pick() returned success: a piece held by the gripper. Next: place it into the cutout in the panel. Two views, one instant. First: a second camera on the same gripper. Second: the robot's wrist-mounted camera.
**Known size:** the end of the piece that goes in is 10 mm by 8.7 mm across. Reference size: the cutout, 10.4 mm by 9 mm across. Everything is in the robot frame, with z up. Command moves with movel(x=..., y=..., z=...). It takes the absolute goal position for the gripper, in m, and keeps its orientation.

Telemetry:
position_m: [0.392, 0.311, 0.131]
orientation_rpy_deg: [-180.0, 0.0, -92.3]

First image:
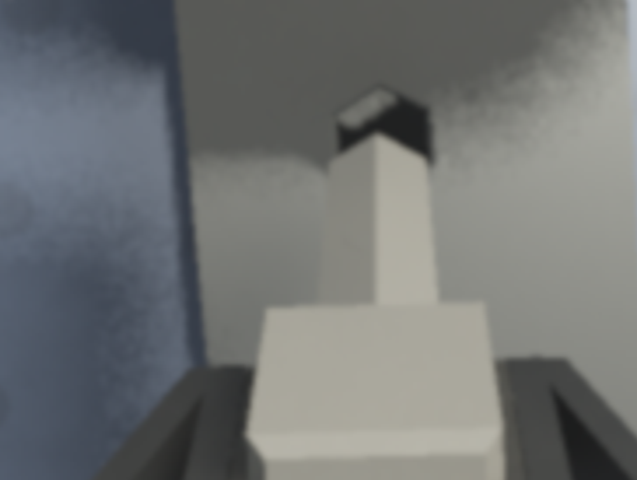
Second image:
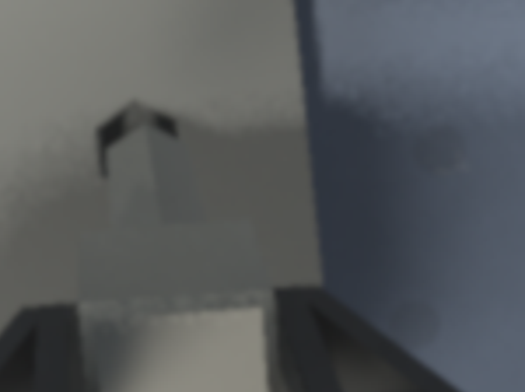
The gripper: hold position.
movel(x=0.392, y=0.311, z=0.131)
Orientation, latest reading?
[-180.0, 0.0, -92.3]
